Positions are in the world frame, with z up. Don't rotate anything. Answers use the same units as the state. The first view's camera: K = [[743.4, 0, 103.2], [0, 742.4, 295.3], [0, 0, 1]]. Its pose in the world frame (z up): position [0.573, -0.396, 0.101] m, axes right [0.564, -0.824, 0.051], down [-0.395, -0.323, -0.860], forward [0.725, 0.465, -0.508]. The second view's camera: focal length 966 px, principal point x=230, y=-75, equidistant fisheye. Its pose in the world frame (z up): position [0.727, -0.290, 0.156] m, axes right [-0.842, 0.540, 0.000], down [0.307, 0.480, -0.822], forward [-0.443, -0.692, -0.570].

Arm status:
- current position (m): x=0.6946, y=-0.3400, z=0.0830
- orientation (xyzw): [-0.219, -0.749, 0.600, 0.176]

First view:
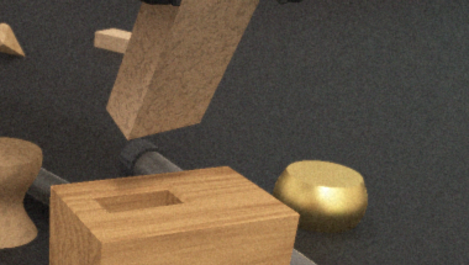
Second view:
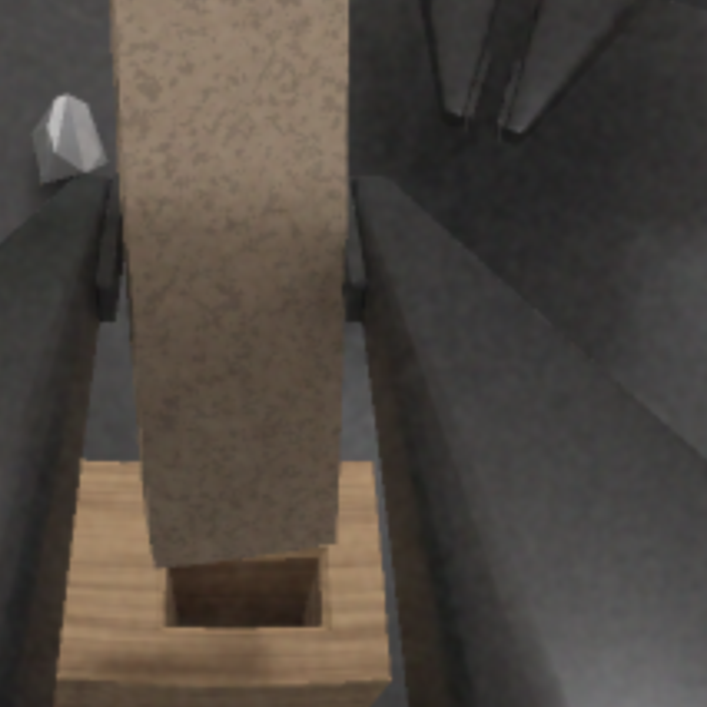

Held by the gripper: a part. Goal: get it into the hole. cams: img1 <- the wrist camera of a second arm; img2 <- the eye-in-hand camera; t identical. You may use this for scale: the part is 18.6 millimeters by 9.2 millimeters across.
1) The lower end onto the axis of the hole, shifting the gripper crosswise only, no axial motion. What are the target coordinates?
x=0.6949, y=-0.3382, z=0.0830
